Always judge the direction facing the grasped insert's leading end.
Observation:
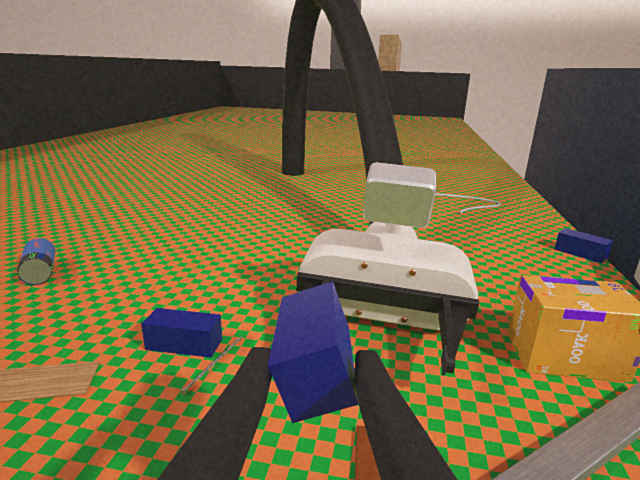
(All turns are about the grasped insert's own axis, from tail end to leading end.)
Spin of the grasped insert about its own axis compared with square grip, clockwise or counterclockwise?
clockwise

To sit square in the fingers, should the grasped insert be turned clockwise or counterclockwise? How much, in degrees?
20° counterclockwise
